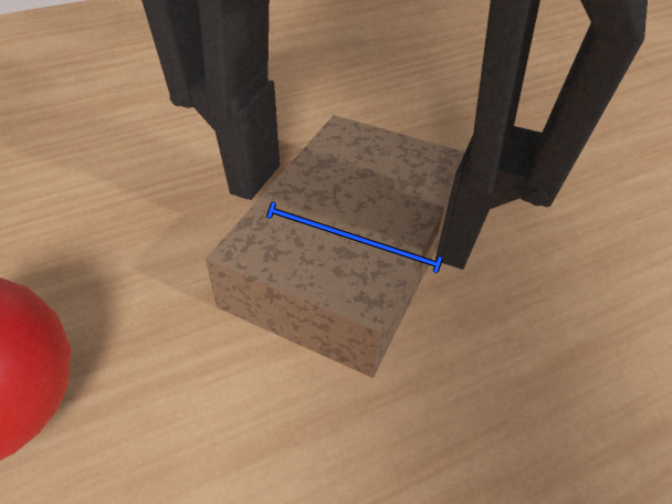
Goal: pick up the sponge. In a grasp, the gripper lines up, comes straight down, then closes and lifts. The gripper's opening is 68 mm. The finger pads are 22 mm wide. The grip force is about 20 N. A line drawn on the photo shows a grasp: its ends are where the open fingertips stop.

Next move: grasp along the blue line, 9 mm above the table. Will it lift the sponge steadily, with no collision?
Yes
